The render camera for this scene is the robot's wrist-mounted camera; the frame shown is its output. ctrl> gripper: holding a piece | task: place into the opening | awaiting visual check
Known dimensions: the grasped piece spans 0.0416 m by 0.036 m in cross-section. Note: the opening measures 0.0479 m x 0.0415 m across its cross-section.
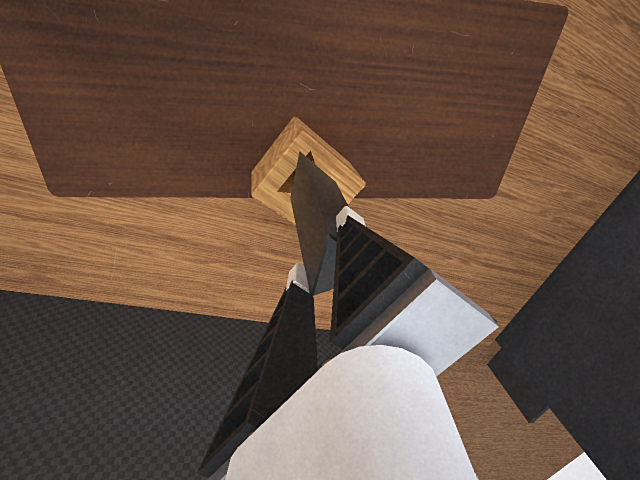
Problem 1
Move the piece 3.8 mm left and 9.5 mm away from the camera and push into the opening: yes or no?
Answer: No. Twist the piece 28° clockwise, as seen from its back end. Then make that move, and guide it straight in.

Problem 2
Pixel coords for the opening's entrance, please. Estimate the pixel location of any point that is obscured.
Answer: (305, 180)

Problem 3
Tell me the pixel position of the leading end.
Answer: (308, 177)

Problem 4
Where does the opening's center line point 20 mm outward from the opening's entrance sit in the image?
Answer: (308, 189)

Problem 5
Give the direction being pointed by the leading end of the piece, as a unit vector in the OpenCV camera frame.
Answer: [-0.16, -0.54, 0.82]

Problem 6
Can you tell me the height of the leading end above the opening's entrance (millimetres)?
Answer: 18.1 mm

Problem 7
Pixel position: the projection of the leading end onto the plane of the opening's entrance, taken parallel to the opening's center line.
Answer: (305, 169)

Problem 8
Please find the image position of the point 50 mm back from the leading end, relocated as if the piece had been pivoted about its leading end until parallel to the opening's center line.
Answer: (318, 202)
